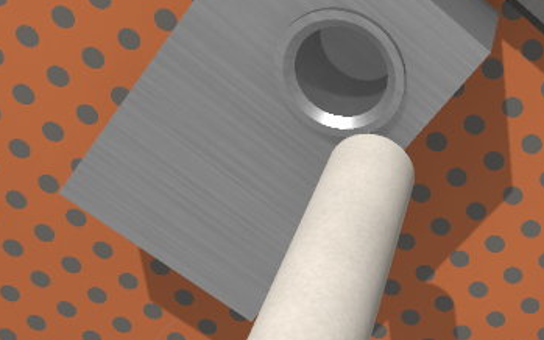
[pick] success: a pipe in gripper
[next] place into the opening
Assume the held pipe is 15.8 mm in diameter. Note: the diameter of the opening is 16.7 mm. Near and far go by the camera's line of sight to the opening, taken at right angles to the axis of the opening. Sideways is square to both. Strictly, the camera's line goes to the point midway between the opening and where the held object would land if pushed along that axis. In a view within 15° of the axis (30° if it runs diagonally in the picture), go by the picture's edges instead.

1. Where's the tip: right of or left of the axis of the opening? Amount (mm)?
Right, 12.9 mm

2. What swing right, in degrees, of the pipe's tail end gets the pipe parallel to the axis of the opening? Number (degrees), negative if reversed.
-2

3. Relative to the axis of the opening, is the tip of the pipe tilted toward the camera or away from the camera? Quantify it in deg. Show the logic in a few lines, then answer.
If it were straight, the pipe would be seen about 26° from end-on
It's seen about 30° from end-on
Its tail end leans 30 - 26 = 4° away from the camera, so its tip points toward the camera
Answer: Toward, 4°

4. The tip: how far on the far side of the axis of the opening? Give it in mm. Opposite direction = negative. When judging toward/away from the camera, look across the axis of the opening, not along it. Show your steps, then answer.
Tip at (371, 172), opening at (339, 75)
Gap along the axis ≈ 4.1 mm
Pushed straight in, it lands at (375, 164)
Its miss has a component of 60.3 px away from the camera
Scale that way ≈ 4.99 px/mm
Offset = 60.3 / 4.99 = 12.1 mm
Answer: 12.1

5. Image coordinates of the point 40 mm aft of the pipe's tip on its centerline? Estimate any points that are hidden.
(325, 299)

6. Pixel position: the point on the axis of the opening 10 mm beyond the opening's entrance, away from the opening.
(327, 94)

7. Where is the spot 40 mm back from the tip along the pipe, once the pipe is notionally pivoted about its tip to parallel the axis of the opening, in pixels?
(324, 283)
